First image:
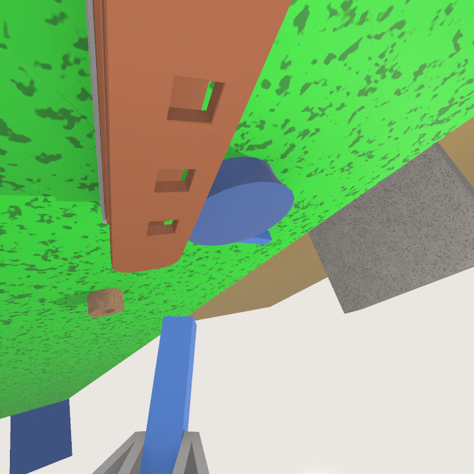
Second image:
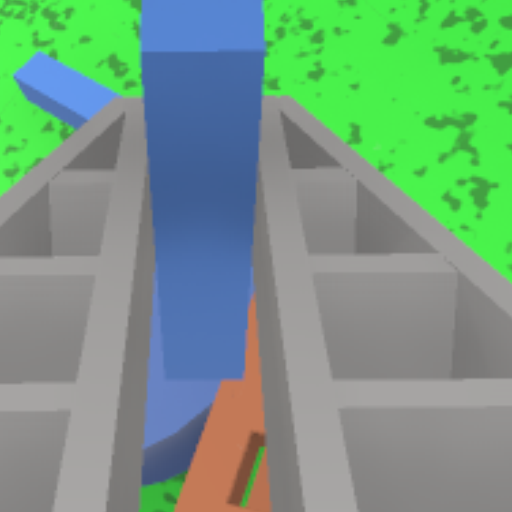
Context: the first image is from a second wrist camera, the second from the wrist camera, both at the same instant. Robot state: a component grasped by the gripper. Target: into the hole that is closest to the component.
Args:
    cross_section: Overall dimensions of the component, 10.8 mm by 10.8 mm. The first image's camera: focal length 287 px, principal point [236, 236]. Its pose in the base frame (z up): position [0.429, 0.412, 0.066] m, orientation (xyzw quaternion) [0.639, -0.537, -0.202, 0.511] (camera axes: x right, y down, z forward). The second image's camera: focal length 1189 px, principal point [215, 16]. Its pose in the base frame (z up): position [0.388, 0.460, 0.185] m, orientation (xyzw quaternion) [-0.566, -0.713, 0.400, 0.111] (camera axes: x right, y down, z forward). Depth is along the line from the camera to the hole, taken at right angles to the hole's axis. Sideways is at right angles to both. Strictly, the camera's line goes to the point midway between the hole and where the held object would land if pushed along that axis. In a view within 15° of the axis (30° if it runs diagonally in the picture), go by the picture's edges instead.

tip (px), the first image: [180, 320]
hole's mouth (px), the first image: [162, 228]
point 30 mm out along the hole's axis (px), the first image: [176, 294]
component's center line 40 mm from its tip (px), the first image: [165, 453]
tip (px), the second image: [204, 342]
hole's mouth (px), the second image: [274, 474]
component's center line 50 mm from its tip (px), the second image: [203, 156]
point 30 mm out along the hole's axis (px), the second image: [220, 382]
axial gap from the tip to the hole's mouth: 39.9 mm
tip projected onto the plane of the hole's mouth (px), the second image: [278, 470]
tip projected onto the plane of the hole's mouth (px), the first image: [160, 229]
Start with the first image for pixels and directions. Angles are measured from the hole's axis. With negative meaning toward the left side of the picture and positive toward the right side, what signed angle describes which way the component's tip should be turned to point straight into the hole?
-18°
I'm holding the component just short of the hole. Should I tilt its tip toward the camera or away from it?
Toward the camera.
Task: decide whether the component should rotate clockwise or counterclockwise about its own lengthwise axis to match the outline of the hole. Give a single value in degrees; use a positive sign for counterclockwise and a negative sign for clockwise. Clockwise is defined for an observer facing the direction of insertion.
-20
